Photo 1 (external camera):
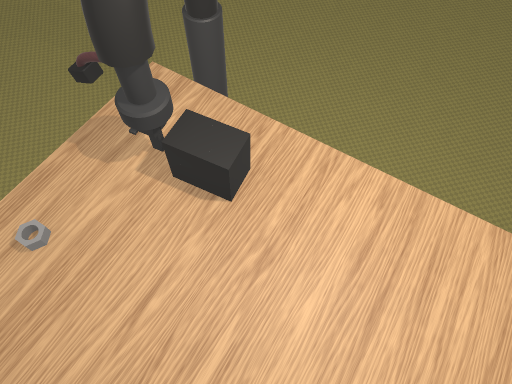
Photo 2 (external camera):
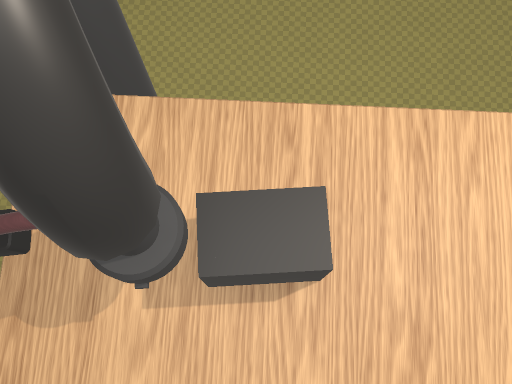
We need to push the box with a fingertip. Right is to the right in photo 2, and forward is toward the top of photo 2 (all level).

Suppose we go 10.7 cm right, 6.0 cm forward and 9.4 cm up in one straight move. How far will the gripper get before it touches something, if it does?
About 4.3 cm
